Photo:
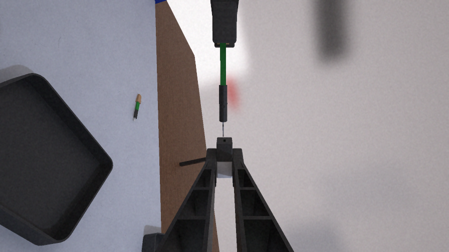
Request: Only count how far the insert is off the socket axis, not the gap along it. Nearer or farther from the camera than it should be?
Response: farther
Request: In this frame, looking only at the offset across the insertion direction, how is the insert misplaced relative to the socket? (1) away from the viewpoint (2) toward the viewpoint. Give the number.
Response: 1
